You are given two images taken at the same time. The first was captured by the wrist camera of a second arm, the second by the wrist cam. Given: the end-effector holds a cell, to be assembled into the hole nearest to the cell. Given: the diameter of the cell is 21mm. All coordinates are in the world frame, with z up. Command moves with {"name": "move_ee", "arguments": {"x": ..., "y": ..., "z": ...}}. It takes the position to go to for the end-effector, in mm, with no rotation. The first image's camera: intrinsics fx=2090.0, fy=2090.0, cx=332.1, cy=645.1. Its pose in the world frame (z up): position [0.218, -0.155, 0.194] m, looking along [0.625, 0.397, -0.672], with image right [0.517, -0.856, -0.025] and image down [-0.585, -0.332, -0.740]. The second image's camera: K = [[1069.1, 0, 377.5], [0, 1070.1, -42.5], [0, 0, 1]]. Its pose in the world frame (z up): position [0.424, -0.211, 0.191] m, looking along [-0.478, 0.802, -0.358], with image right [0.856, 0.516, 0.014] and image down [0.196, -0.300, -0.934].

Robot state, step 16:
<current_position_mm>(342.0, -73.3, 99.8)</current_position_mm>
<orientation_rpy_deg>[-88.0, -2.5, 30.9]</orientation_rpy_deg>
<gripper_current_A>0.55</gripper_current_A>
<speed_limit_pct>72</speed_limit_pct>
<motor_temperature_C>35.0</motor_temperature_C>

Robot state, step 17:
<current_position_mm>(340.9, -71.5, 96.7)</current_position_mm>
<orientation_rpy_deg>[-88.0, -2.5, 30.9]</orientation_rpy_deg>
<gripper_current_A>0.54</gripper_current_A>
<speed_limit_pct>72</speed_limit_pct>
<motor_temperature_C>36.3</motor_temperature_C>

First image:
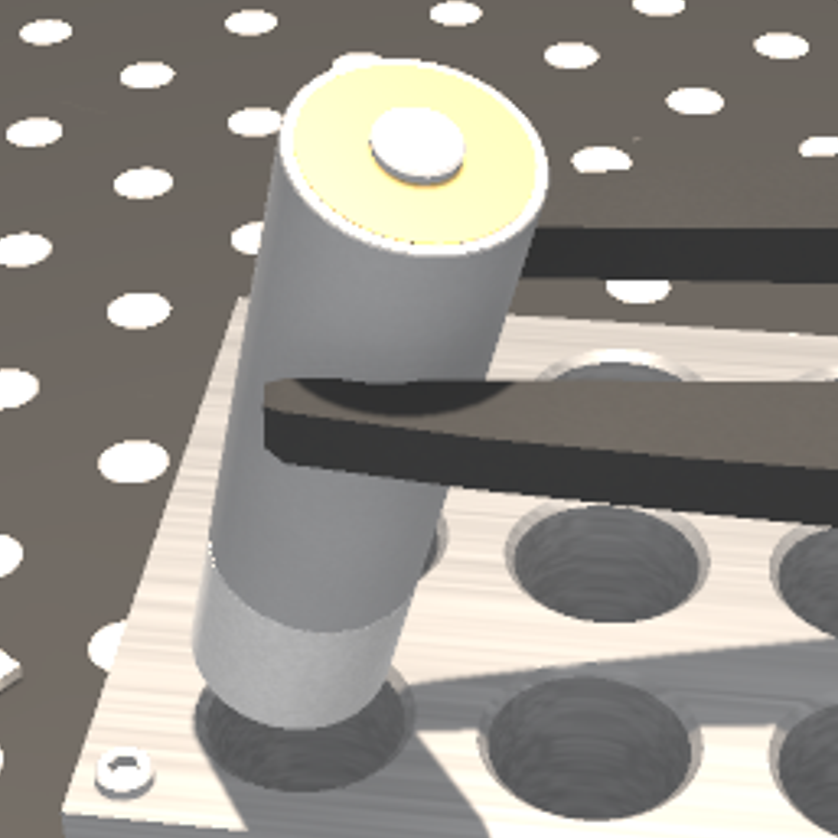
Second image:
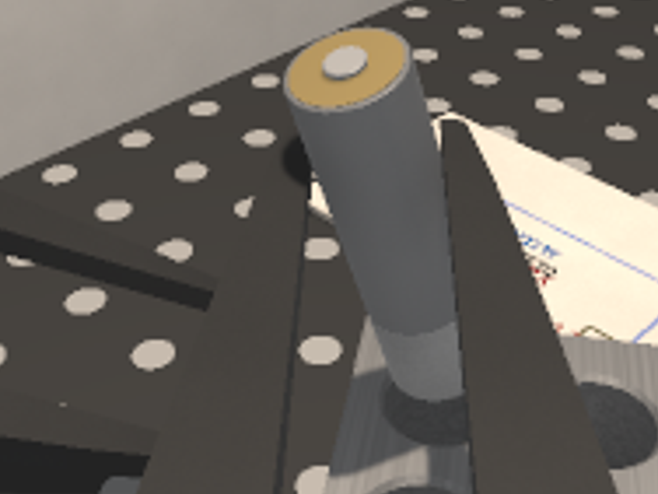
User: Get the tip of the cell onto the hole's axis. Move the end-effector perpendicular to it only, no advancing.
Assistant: {"name": "move_ee", "arguments": {"x": 341.5, "y": -72.5, "z": 96.7}}
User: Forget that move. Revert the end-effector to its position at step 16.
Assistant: {"name": "move_ee", "arguments": {"x": 342.0, "y": -73.3, "z": 99.8}}
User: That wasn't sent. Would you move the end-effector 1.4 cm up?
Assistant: {"name": "move_ee", "arguments": {"x": 340.9, "y": -71.5, "z": 110.7}}
